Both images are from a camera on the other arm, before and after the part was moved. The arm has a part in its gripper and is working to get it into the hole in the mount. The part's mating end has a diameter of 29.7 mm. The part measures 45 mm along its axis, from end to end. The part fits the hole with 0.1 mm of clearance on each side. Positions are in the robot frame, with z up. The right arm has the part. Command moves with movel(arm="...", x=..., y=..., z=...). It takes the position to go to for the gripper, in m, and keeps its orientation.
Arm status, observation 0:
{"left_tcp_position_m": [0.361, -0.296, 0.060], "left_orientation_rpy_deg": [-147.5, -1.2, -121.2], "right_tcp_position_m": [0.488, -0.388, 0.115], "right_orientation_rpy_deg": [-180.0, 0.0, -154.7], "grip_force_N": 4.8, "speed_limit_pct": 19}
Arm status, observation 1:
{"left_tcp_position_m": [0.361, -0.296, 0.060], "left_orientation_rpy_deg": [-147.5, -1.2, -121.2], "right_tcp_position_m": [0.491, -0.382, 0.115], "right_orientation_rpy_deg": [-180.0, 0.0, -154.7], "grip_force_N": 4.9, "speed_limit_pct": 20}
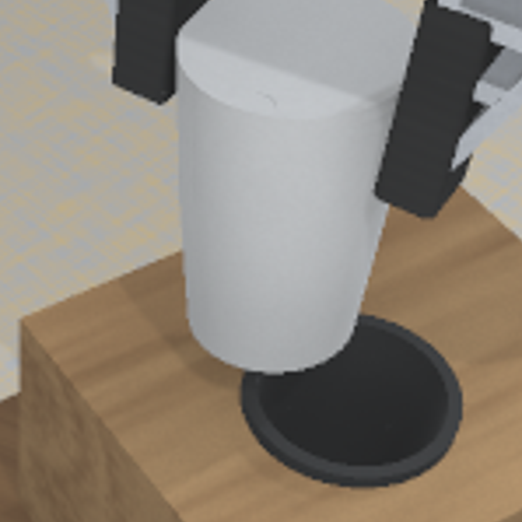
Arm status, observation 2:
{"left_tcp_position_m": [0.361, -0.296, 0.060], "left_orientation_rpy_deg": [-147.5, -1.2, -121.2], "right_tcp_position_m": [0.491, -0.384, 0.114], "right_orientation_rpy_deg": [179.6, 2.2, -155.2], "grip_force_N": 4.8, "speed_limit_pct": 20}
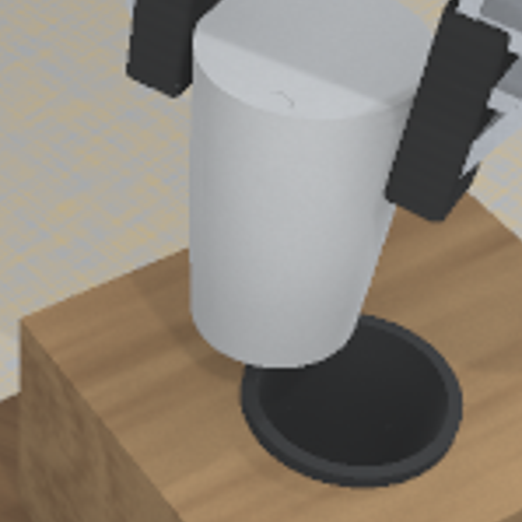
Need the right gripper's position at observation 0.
[0.488, -0.388, 0.115]

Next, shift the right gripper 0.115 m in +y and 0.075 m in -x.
movel(arm="right", x=0.416, y=-0.269, z=0.114)
